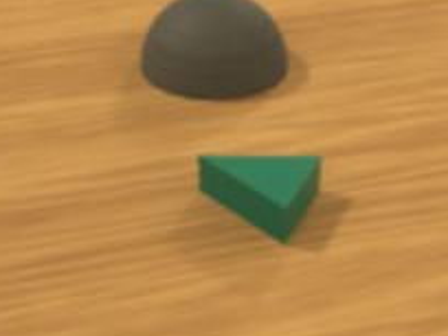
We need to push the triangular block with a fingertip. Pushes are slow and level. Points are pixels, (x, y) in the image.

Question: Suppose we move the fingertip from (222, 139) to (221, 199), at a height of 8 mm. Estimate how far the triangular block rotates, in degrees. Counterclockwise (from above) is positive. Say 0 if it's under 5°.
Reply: 56

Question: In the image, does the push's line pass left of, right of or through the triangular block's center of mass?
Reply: Left of it

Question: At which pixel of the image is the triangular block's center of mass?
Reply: (267, 190)

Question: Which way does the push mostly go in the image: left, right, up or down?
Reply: down
